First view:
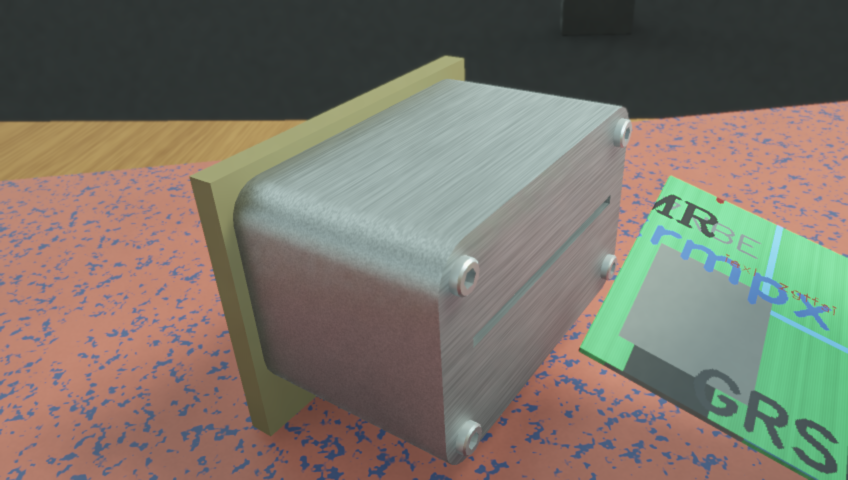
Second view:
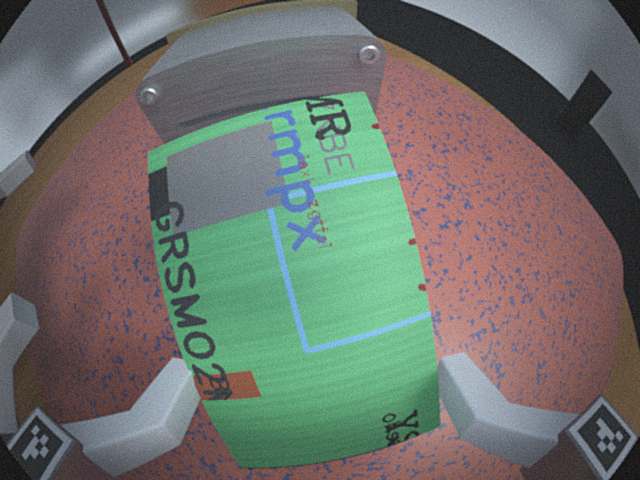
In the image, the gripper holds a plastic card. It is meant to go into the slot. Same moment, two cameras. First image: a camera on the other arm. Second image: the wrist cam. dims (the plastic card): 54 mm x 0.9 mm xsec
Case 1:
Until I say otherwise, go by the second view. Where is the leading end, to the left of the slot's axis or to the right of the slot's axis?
Left

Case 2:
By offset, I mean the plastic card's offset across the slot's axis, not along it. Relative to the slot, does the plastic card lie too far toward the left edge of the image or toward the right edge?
It lies too far toward the left edge.

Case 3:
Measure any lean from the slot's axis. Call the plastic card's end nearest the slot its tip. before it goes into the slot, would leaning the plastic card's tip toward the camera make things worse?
yes

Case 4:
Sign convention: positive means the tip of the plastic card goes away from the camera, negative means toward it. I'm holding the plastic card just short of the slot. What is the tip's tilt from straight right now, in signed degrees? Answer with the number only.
-16

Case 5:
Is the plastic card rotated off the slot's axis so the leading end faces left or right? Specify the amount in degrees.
Left, 11°

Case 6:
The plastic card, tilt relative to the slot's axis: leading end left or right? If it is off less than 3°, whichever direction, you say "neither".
Left

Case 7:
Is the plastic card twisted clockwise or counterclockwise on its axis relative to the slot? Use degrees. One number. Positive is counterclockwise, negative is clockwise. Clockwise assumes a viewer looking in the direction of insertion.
+1

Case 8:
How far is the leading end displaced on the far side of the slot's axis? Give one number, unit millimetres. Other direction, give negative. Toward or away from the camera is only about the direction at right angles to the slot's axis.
-7

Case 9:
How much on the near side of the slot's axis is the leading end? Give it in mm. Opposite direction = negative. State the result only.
+7

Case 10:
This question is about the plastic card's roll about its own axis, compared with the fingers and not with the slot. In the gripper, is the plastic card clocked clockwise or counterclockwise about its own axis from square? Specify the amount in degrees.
Clockwise, 1°
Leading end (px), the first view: (631, 248)
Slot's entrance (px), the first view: (552, 260)
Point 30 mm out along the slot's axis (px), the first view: (722, 310)
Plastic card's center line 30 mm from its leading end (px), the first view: (812, 339)
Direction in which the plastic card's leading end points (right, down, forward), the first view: [-0.85, -0.46, 0.25]
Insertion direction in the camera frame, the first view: [-0.82, -0.26, 0.52]
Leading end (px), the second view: (248, 113)
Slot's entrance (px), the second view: (264, 105)
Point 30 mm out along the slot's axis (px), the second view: (263, 185)
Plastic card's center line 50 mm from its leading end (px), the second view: (301, 344)
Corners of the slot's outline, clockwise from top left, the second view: (178, 123), (357, 93), (357, 99), (181, 128)
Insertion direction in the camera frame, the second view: [-0.14, -0.92, 0.37]
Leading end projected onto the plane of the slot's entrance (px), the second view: (252, 83)
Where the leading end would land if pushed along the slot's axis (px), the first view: (549, 225)
